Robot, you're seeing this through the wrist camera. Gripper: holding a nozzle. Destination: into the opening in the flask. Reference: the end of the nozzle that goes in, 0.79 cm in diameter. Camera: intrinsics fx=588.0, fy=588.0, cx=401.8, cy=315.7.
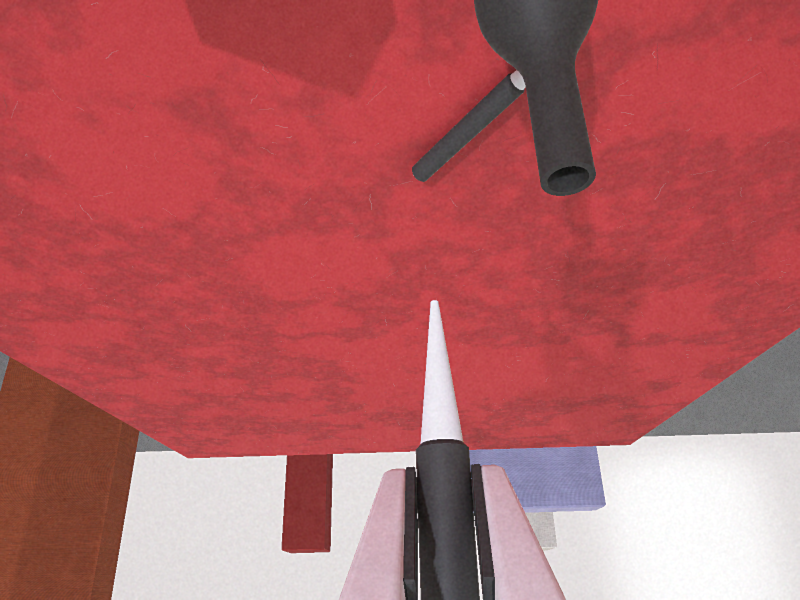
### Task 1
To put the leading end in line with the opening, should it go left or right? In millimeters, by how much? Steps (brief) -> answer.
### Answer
Leading end at [434, 302], opening at [568, 179]
Gap along the axis ≈ 27.2 mm
Pushed straight in, it lands at [428, 193]
Its miss has a component of 140.0 px left
Scale that way ≈ 4.61 px/mm
Offset = 140.0 / 4.61 = 30.4 mm
Final answer: right, 30.4 mm
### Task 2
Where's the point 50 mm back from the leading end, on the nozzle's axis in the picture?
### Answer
[448, 568]
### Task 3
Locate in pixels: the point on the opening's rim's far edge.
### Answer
[567, 191]
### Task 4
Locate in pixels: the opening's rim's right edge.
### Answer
[589, 176]
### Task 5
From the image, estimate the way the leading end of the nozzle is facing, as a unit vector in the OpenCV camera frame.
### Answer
[-0.02, -0.91, 0.42]
